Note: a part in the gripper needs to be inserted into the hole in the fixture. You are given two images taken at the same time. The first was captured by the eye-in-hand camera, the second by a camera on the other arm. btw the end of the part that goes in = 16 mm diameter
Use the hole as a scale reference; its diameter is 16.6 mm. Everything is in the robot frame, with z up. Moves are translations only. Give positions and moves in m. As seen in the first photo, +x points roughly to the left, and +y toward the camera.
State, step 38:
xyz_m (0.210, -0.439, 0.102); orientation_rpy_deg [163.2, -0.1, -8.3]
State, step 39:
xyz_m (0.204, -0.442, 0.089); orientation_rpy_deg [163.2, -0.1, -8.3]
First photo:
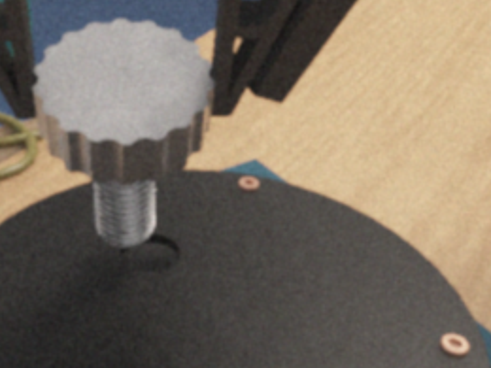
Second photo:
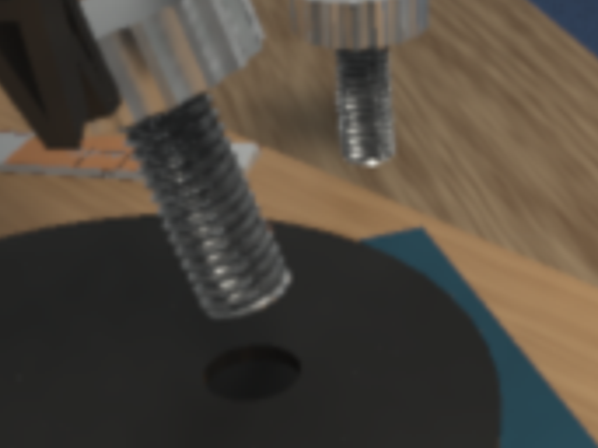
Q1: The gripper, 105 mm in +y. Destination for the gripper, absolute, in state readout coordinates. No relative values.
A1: (0.204, -0.337, 0.089)

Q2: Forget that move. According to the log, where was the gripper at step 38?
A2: (0.210, -0.439, 0.102)

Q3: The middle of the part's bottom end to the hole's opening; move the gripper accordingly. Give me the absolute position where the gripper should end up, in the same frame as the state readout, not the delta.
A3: (0.197, -0.442, 0.078)
